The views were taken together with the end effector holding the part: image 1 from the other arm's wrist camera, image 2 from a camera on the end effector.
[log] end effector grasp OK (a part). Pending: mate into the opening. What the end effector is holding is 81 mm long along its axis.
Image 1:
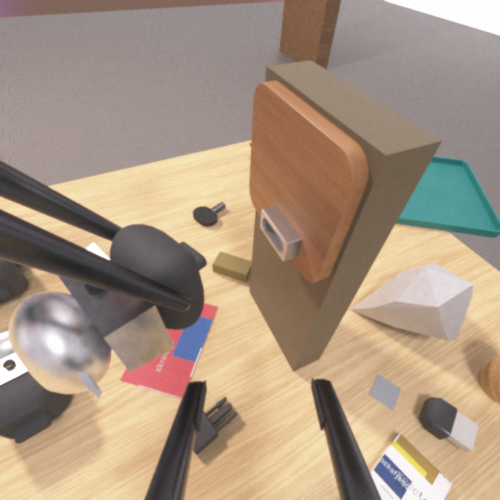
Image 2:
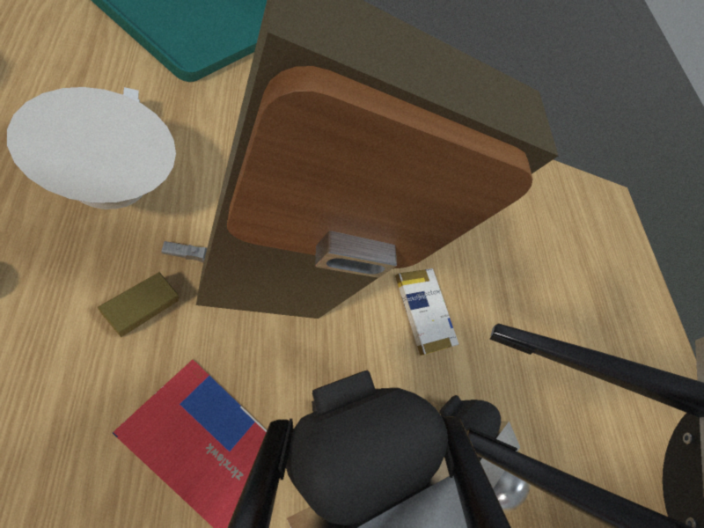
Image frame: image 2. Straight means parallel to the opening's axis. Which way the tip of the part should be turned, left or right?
It should be turned to the right.
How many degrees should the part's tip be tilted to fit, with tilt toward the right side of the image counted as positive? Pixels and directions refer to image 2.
18.1°
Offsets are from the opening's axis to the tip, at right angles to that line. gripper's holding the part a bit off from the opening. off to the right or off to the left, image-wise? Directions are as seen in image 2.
to the left
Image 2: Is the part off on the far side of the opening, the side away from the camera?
No
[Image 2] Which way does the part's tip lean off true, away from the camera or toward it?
Toward
